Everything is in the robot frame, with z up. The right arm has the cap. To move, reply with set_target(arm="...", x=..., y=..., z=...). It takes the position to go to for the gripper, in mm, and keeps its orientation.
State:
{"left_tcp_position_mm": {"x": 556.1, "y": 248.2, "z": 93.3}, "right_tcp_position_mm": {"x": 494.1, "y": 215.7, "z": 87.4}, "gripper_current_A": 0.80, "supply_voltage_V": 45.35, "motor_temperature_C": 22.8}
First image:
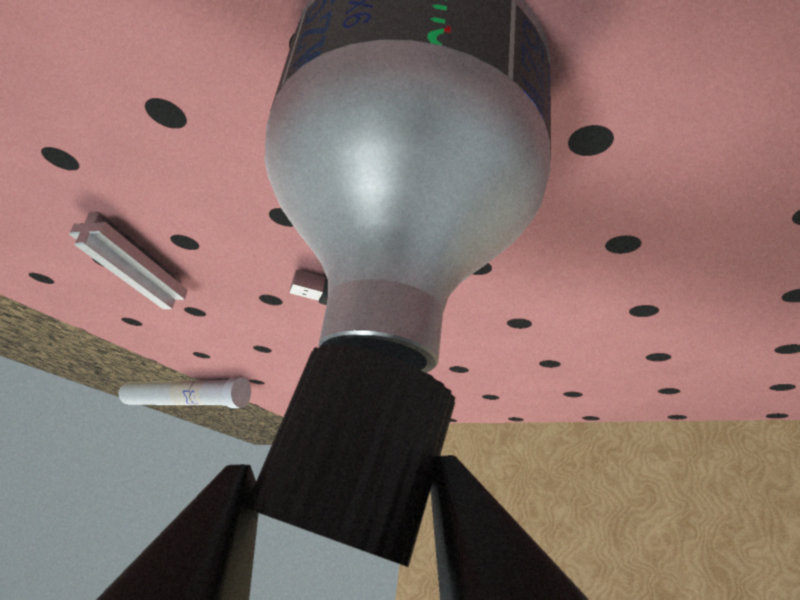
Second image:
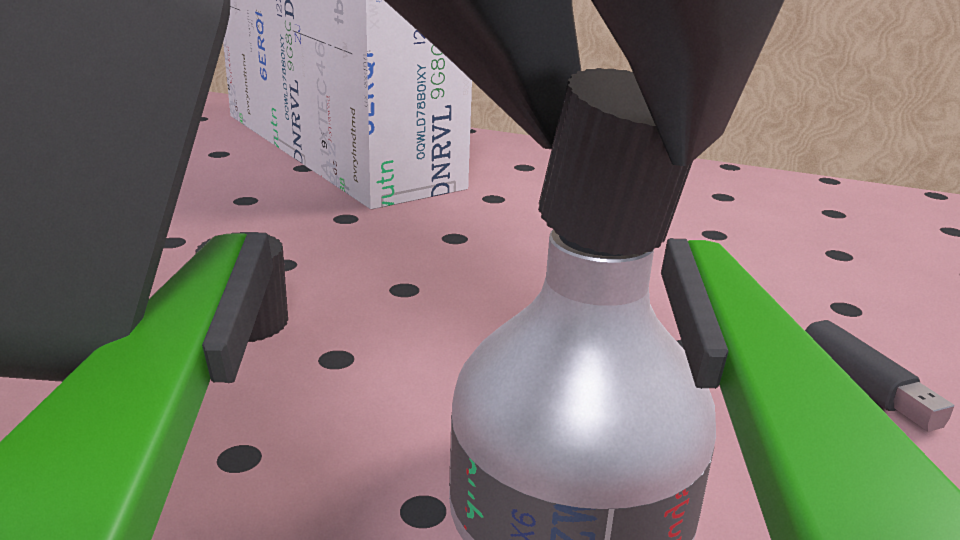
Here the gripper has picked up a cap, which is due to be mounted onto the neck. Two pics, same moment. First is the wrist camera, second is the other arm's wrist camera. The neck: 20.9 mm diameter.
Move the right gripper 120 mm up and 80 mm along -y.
set_target(arm="right", x=494.1, y=135.7, z=207.4)

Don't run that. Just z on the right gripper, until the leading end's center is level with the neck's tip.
set_target(arm="right", x=494.1, y=215.7, z=83.9)
